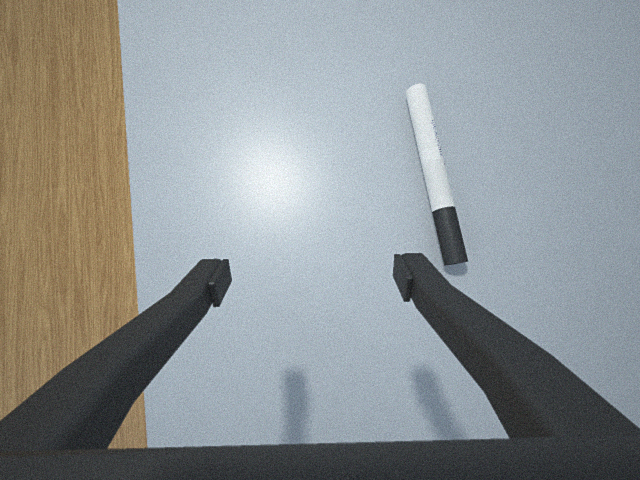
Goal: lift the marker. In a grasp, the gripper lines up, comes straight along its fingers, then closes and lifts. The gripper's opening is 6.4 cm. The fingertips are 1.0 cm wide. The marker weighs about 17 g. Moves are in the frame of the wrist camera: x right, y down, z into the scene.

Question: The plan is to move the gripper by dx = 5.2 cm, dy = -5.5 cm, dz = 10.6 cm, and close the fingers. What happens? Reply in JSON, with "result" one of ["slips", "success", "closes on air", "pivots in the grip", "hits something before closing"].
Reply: {"result": "hits something before closing"}

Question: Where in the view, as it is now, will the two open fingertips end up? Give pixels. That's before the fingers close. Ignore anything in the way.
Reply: [342, 181] and [428, 179]

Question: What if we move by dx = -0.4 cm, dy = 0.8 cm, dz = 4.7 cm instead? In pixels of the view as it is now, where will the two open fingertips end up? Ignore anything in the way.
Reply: [248, 276] and [364, 272]

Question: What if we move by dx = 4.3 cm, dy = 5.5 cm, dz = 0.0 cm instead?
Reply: [339, 408] and [502, 404]

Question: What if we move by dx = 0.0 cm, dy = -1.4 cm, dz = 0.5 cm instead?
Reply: [234, 233] and [390, 229]

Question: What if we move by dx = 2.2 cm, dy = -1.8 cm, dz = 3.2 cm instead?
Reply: [293, 228] and [422, 224]
